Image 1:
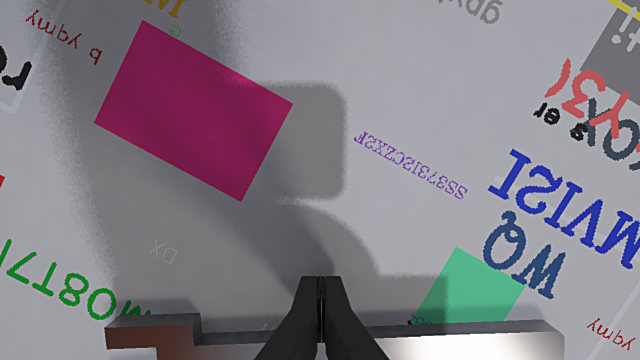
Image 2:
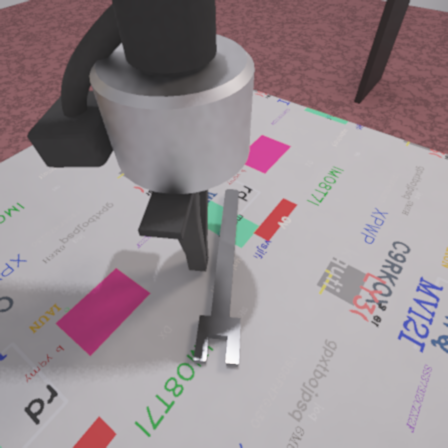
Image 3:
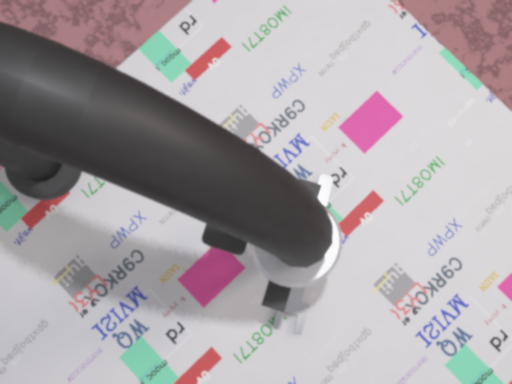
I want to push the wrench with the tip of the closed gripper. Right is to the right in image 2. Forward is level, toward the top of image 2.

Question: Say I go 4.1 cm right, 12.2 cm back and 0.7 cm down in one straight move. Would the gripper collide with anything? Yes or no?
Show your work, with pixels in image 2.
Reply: Path of the gripper's tip: (198, 263) to (246, 411)
Height above the table: 0.5 cm to -0.2 cm
After 2.2 cm, a finger hits the wrench at (215, 274).
Answer: Yes
